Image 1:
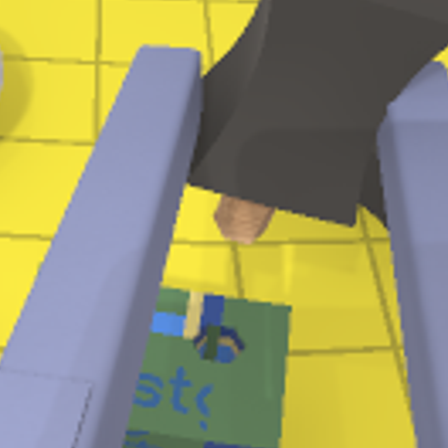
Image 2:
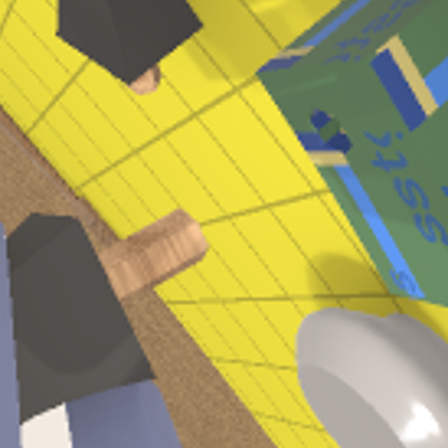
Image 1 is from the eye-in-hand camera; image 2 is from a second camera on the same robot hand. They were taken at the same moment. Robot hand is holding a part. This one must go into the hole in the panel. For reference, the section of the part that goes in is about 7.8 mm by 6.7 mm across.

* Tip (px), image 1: [238, 224]
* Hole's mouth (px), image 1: [218, 342]
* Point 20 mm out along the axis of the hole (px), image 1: [231, 264]
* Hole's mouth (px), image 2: [329, 132]
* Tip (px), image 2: [192, 233]
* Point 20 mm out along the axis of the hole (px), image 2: [226, 222]
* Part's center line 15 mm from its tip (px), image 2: [98, 286]
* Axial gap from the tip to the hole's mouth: 23.0 mm
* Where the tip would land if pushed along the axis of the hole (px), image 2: [309, 132]
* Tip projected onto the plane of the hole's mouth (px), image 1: [223, 317]
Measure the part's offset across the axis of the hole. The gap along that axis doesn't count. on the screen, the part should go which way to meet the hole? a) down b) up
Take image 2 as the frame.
a
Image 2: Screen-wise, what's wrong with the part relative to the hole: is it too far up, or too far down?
It's too far up on the screen.
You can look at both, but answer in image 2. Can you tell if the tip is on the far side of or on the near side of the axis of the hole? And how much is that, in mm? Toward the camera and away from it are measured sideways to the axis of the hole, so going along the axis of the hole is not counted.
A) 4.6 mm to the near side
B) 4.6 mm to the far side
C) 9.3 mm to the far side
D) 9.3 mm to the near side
B
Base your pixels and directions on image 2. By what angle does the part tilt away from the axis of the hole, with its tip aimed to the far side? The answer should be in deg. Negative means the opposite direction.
+4
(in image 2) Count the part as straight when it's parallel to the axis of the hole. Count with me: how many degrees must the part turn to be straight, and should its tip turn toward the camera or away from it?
4 degrees, toward the camera.
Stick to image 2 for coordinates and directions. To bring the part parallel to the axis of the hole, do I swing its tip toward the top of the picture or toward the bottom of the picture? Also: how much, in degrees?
11 degrees up
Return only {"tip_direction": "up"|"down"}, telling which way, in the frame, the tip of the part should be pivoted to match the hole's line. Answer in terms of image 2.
{"tip_direction": "up"}
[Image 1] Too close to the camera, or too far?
Too far.
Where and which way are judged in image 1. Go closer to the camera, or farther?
Closer.
